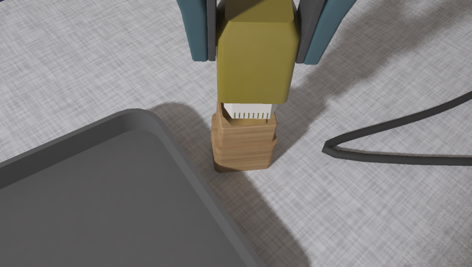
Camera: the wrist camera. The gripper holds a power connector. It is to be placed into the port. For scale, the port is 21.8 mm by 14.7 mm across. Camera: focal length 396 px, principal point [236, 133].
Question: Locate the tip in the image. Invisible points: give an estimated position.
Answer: [250, 104]
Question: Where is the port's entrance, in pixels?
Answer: [246, 111]
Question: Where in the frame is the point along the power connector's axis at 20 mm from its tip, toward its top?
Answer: [253, 70]
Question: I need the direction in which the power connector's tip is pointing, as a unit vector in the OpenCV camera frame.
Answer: [-0.02, 0.57, 0.82]
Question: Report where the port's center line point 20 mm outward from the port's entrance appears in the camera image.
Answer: [251, 80]
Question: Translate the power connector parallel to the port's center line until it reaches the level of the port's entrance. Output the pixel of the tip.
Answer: [247, 120]
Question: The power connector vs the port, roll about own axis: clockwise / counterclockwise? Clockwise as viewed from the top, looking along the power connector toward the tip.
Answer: Clockwise
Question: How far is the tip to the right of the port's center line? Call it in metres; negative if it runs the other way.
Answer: 0.0010
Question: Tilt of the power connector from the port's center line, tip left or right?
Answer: Right
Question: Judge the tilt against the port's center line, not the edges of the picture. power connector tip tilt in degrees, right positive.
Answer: 3
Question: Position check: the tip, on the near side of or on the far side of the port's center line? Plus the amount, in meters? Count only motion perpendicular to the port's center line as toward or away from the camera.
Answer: Near side, 0.0051 m
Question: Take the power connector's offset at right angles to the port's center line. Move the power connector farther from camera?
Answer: Yes
